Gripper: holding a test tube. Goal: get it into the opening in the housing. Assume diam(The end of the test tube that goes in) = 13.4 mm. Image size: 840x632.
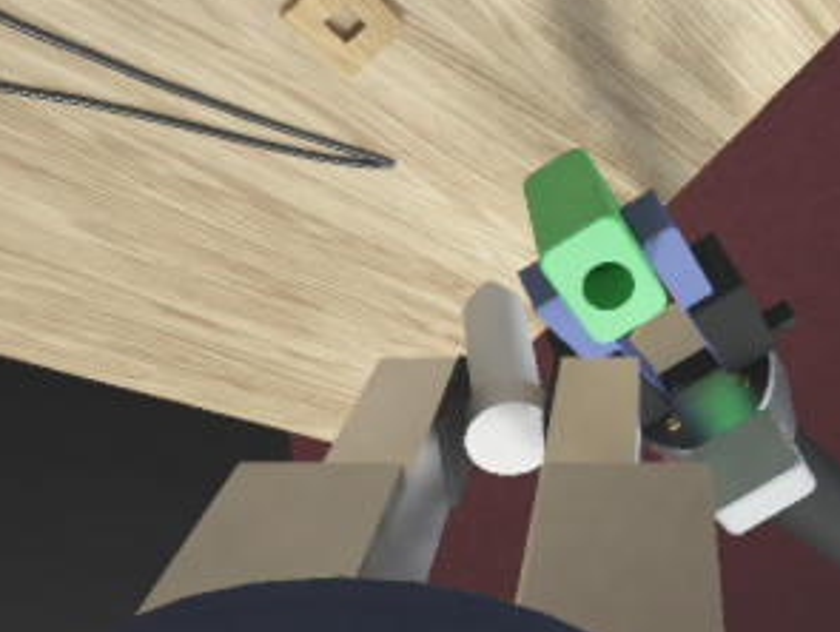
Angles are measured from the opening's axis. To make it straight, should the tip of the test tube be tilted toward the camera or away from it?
The tip should be tilted 3° away from the camera.
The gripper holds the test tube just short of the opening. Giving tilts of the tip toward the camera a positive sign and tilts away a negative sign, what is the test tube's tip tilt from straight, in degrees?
+3°
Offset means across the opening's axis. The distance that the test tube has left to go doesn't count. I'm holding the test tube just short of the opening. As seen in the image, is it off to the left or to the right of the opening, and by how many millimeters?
To the left, 29.1 mm
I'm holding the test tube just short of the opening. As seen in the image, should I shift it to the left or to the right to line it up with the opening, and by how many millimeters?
To the right, 29.1 mm
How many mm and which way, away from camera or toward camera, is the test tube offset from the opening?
25.6 mm toward the camera.
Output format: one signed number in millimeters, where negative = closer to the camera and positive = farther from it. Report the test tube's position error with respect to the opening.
-25.6
